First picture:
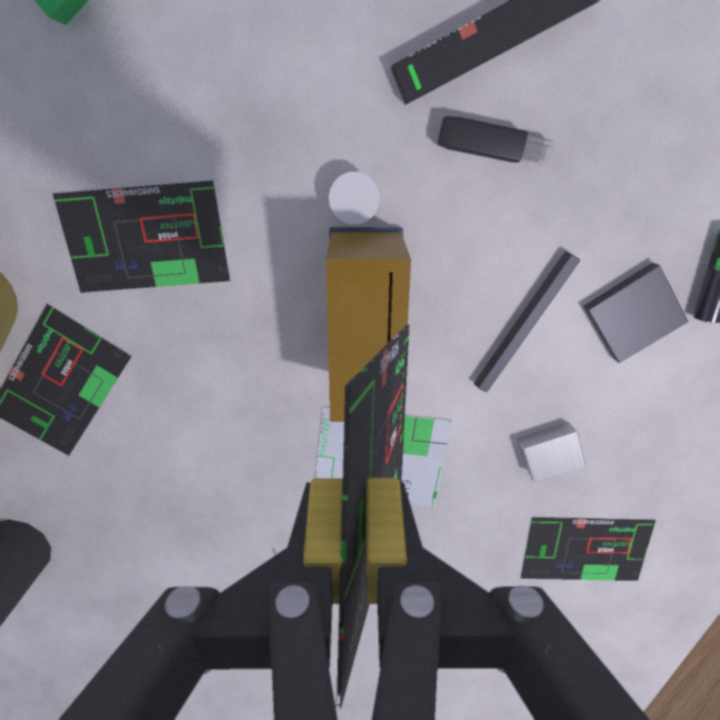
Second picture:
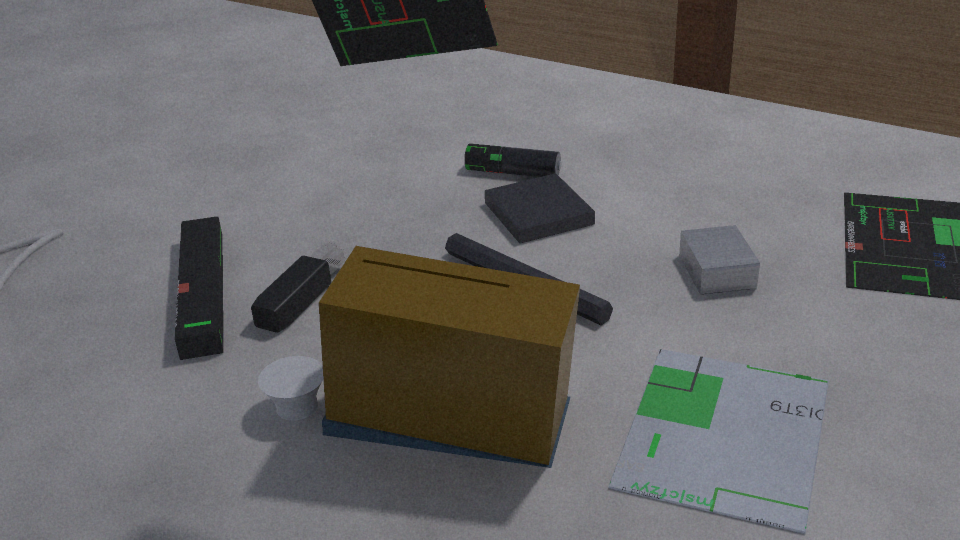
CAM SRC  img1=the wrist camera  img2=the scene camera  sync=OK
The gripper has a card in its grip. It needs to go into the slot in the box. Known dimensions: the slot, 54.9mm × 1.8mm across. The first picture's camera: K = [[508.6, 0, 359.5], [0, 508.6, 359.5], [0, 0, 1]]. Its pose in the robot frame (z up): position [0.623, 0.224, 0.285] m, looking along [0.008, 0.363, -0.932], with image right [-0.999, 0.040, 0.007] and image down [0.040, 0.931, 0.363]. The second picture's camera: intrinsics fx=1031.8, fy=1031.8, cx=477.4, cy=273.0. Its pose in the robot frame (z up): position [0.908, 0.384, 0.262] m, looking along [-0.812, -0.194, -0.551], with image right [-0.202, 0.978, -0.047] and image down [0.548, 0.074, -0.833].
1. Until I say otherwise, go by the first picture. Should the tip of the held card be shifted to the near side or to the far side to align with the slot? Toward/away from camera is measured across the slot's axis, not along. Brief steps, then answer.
The first picture: tip at x=404, y=409, slot at x=389, y=329
The second picture: tip at x=417, y=56, slot at x=435, y=273
Let g be the gap along the axis, d the offset away from the first picture's camera, and s the offset to the right in the first picture
s ≈ 0.9 mm
In the first picture it looks 25.7 mm out along the axis: 0.39 g + 0.92 d = 25.7
In the second picture it looks 68.4 mm out along the axis: 0.82 g - 0.06 d + 0.57 s = 68.4
Solving: g = 82.3 mm, d = -6.9 mm
=> far side
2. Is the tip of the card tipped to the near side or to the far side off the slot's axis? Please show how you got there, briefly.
Tip at x=404, y=409
50 mm back along its center line: x=379, y=468
If it were straight, that would be at x=422, y=524
The difference has a component of 52.3 px to the near side
At about 3.46 px/mm, that's 52.3 / 3.46 = 15.1 mm
Its tail end leans asin(15.1 / 50) = 18° that way, so its tip points to the far side
=> far side
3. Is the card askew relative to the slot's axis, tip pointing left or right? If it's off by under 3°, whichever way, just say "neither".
right
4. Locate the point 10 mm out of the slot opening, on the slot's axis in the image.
x=390, y=337
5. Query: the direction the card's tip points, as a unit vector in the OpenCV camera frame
[0.19, -0.17, 0.97]
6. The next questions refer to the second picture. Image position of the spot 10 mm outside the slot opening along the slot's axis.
x=435, y=250
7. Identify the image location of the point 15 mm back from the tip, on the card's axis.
x=401, y=14
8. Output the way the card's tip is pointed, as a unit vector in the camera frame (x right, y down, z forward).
[0.28, 0.71, 0.65]
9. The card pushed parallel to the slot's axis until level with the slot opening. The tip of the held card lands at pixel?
x=416, y=270
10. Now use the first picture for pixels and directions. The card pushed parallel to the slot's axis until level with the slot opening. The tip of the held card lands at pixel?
x=389, y=315
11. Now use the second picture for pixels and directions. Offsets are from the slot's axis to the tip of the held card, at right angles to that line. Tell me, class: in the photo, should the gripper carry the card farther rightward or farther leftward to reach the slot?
It should carry it farther rightward.
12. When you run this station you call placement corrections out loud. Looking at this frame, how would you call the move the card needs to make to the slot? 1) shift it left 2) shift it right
2
